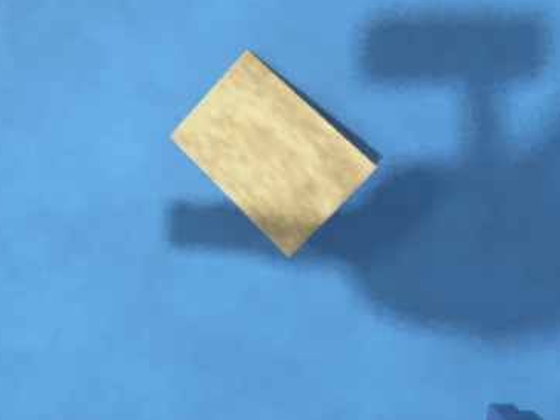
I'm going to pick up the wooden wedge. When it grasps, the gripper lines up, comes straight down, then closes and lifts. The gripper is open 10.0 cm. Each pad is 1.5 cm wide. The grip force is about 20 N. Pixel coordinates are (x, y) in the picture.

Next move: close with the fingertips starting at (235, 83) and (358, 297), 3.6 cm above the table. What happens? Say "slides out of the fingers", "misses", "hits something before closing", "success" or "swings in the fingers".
misses
